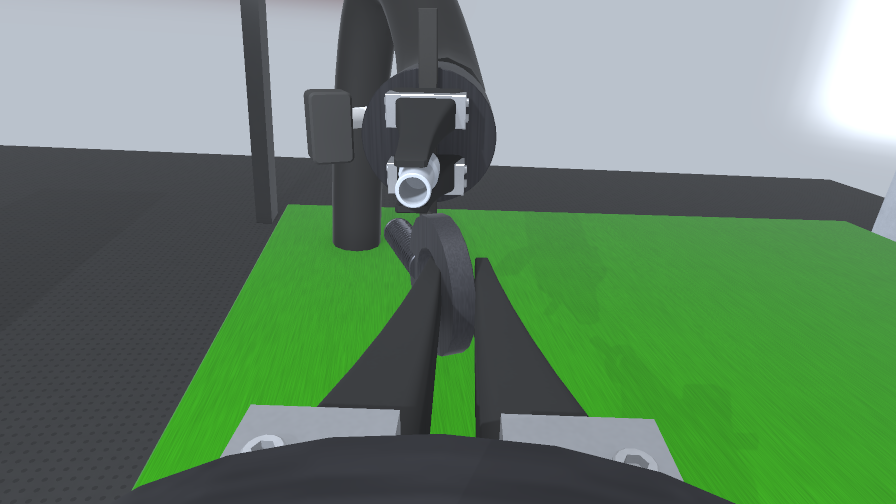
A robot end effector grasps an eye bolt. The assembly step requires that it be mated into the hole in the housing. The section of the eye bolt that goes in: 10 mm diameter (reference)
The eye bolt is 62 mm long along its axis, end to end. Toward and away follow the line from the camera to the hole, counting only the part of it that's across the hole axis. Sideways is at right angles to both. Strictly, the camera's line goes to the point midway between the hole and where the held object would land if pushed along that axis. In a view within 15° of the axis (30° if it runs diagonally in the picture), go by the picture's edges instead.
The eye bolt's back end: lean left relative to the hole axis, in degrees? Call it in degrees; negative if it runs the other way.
-20
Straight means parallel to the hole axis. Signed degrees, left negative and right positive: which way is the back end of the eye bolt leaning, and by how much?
+20°
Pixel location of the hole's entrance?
(412, 191)
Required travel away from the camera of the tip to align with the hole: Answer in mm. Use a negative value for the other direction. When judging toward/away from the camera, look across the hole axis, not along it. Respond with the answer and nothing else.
-6.3
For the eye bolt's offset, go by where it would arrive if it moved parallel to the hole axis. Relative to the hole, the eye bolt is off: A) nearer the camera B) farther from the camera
B
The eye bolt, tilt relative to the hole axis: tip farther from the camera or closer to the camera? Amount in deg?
farther, 8°
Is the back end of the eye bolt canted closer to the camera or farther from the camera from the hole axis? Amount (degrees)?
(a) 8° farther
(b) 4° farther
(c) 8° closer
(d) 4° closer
c
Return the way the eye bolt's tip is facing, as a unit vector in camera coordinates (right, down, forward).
[-0.34, -0.36, 0.87]
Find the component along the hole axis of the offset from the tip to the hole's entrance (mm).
28.0 mm
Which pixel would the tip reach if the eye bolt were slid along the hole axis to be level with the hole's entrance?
(406, 205)
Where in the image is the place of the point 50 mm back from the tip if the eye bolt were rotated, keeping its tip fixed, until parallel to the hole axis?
(372, 302)
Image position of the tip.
(397, 231)
